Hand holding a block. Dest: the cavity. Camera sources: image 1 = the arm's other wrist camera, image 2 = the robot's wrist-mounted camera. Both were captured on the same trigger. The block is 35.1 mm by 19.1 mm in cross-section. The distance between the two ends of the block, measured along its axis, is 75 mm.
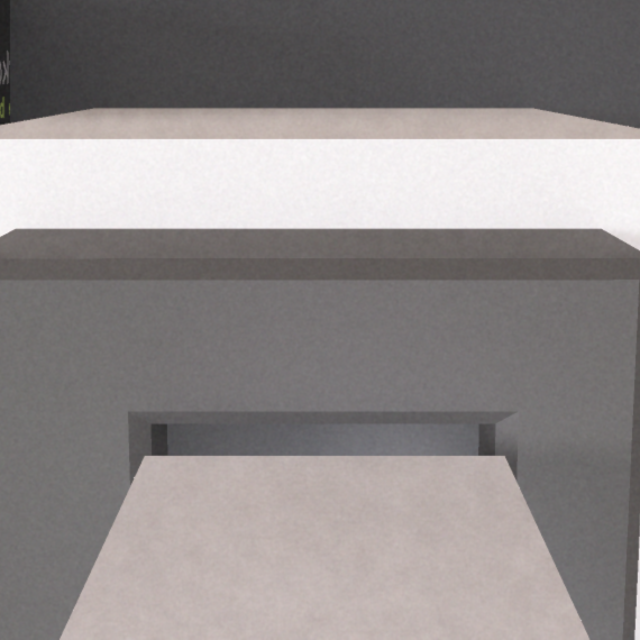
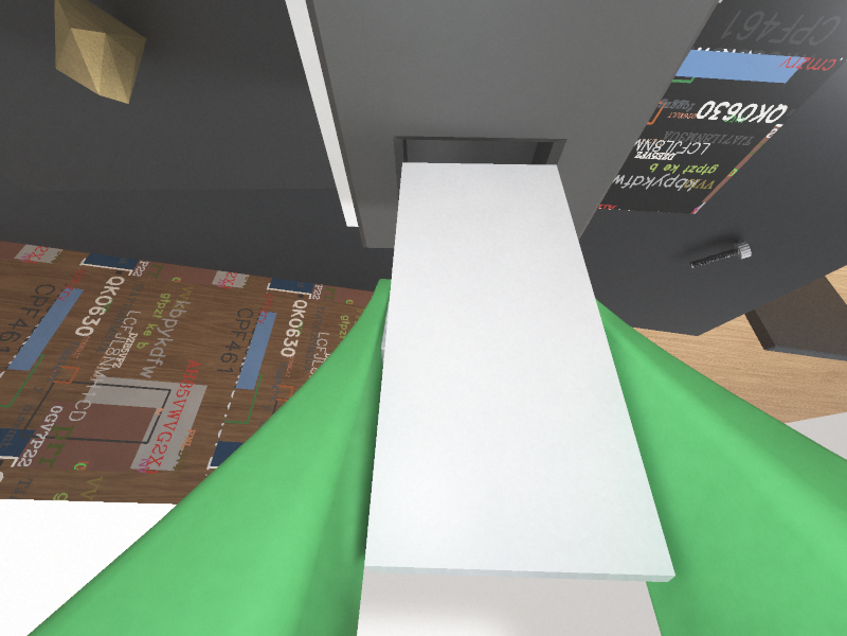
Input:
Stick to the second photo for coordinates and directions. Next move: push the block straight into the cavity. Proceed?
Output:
Yes. It's lined up and straight, so guide it straight in.
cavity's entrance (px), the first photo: [323, 522]
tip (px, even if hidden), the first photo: [324, 544]
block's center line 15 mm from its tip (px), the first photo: [324, 620]
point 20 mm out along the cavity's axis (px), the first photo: [324, 618]
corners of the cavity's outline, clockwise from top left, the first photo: [147, 430], [498, 429], [494, 612], [152, 612]
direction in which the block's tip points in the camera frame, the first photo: [0.00, -0.16, 0.99]
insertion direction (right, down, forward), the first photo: [0.00, -0.16, 0.99]
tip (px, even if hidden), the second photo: [473, 196]
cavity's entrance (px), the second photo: [472, 182]
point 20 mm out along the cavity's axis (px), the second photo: [476, 238]
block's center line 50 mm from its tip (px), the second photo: [488, 387]
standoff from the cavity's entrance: 5.3 mm
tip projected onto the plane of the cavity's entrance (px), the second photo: [472, 182]
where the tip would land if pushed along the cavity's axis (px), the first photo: [324, 522]
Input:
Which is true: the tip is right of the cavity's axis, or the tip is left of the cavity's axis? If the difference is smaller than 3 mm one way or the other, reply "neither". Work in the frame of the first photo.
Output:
neither
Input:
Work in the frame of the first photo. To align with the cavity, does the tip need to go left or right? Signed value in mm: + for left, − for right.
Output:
0.1
